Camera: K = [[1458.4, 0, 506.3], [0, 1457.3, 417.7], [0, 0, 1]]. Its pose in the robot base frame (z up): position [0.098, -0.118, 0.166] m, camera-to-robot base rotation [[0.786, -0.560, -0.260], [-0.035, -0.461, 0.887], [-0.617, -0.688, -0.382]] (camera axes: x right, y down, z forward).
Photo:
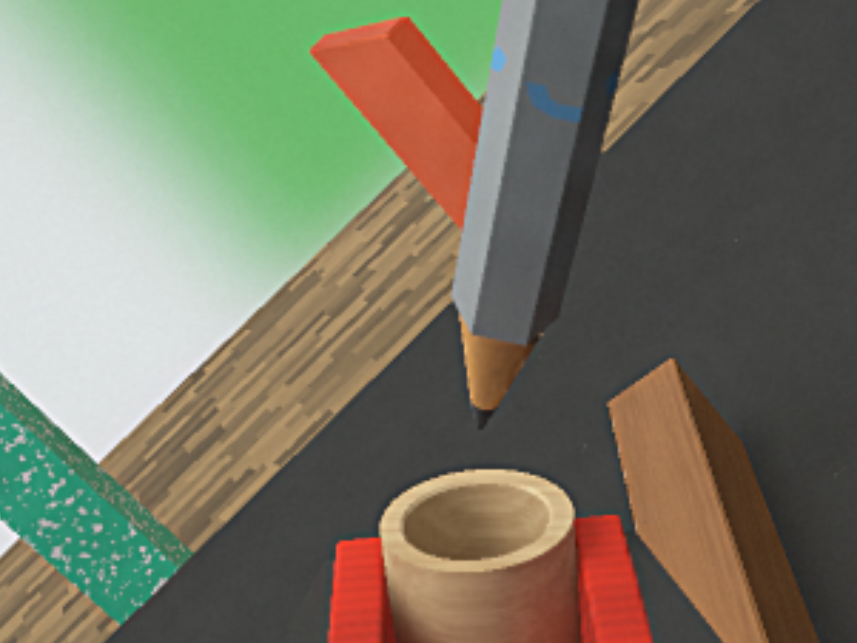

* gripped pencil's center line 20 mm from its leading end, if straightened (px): x=459, y=230
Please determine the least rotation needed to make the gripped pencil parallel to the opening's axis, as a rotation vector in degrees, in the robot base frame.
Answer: [-19, -12, 12]
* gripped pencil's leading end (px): x=479, y=425
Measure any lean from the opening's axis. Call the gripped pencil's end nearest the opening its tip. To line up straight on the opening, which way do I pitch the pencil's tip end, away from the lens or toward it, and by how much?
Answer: Toward the lens, 23°
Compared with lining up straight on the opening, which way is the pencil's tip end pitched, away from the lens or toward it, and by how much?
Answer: Away from the lens, 23°
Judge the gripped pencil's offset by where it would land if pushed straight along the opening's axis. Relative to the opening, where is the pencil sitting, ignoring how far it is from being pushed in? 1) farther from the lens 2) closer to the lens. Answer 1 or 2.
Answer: 1
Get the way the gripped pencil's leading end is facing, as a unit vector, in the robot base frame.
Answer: [-0.67, 0.38, -0.64]
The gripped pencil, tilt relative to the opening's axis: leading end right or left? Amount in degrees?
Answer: 11° left
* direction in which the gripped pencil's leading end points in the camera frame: [-0.15, 0.64, 0.75]
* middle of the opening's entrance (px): x=476, y=517
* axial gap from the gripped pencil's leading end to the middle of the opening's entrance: 9.5 mm
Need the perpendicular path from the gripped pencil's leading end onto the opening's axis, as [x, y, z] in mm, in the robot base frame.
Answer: [-1.0, -1.3, 0.6]
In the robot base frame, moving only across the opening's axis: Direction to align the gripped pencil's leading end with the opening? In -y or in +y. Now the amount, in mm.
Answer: 1.3 mm -y
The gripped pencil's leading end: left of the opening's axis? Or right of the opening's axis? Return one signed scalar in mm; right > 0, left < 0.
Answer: 1.2
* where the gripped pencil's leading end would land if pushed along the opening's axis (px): x=487, y=510
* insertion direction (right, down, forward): [0.08, 0.88, 0.46]
